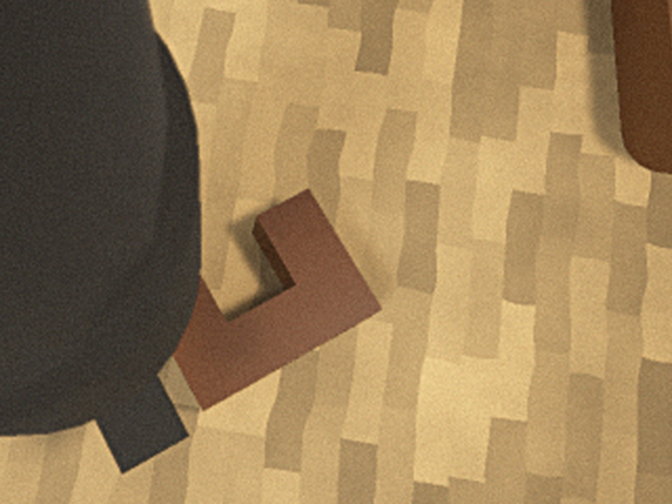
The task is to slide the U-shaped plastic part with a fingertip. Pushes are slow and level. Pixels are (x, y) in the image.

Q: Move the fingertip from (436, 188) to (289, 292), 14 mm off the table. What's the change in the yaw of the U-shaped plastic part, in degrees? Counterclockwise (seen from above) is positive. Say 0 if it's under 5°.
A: 0

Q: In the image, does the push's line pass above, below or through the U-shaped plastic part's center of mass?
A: Through it
